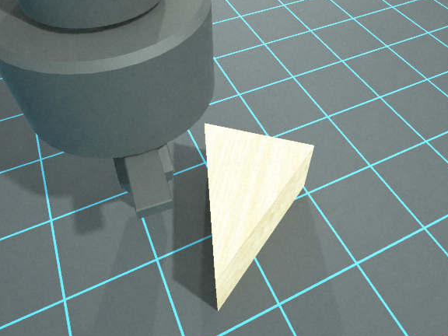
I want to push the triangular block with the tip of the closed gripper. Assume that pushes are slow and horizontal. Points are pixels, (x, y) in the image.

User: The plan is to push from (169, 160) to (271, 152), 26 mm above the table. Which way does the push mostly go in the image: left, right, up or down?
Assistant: right

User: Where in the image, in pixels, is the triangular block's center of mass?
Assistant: (245, 195)

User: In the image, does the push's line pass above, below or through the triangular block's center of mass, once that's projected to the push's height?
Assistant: Above it

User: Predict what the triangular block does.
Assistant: It slides, and turns clockwise by about 55° (seen from above).
